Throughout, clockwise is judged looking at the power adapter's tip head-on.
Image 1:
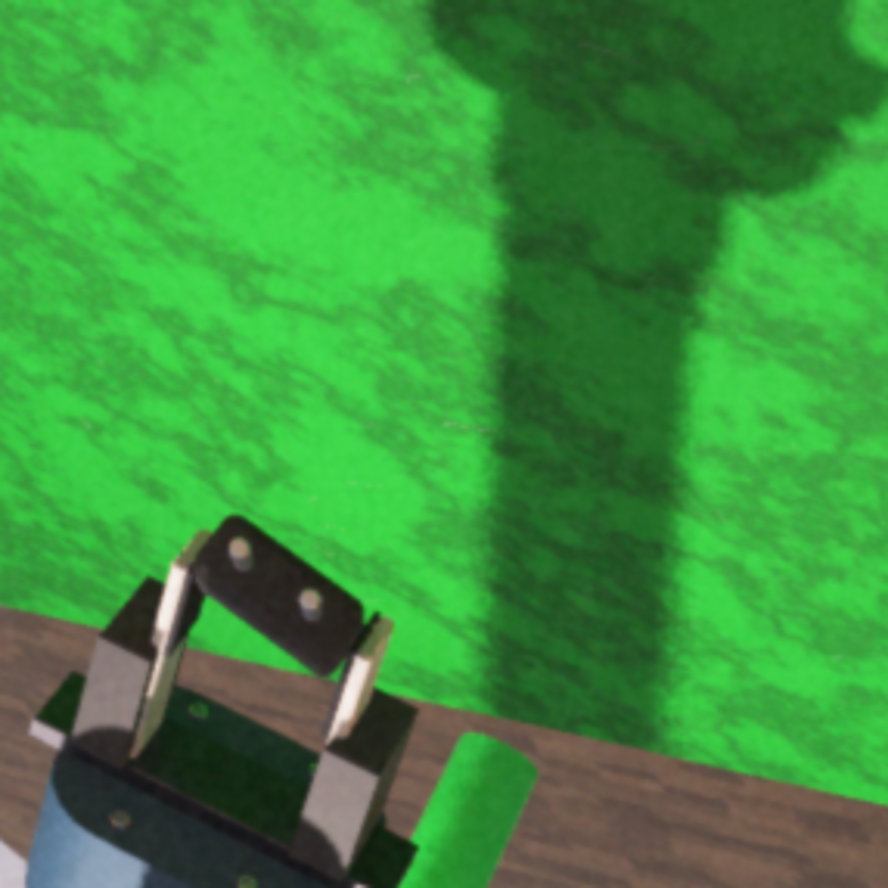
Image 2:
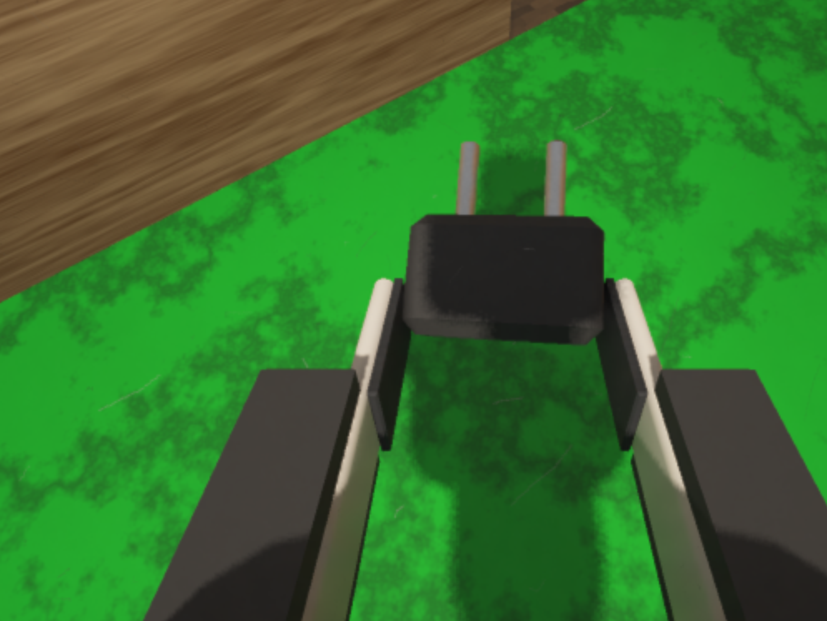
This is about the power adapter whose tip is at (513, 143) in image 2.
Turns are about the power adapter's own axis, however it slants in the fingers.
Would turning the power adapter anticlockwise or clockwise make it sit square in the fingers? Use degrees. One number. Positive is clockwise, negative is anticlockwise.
-9
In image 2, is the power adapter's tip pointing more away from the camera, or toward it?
Away
